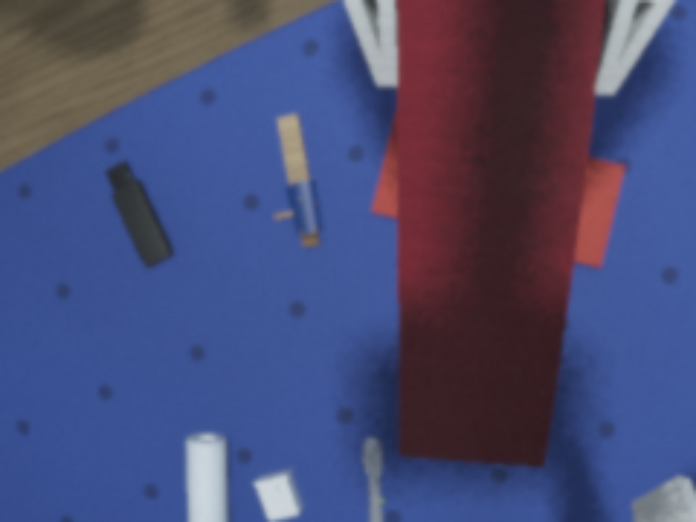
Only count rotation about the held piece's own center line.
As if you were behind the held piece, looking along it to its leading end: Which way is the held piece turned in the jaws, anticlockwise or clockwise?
Clockwise
